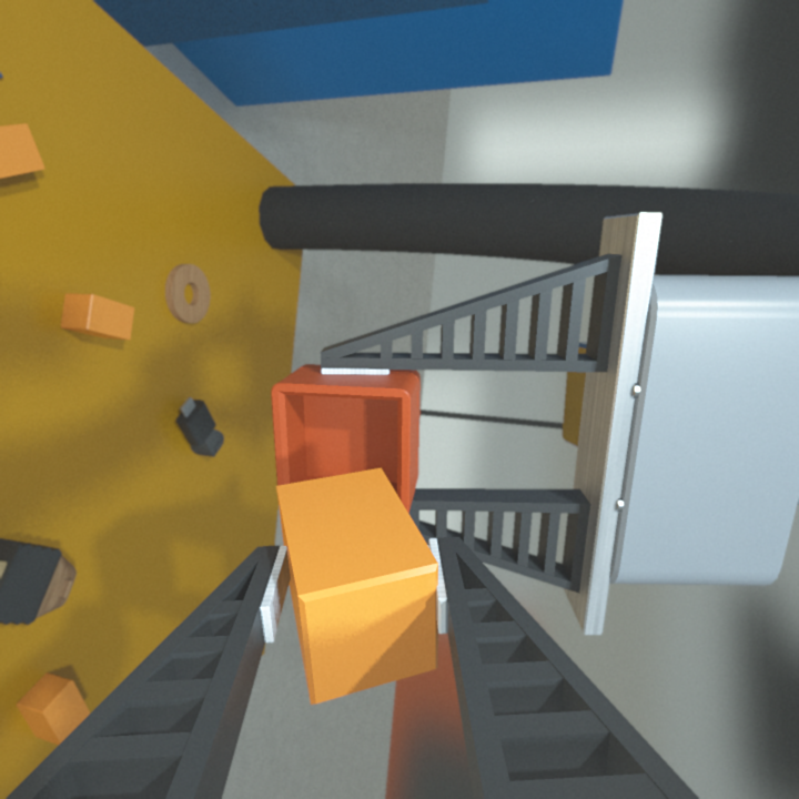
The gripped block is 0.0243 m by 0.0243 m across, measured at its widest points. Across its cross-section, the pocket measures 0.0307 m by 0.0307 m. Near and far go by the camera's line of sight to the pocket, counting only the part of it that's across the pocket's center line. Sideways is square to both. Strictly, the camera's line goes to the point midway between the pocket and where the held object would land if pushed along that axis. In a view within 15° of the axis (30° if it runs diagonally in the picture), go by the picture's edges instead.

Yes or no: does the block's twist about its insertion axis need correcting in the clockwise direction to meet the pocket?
Yes

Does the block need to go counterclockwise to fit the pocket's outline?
No

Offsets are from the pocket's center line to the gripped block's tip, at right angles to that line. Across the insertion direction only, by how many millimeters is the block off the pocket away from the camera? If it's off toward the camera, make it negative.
+7 mm

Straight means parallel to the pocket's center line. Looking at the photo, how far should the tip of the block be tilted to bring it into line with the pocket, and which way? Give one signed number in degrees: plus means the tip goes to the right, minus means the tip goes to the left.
25°

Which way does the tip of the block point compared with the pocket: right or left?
Left

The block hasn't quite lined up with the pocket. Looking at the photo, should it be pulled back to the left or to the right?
It should be pulled back to the left.
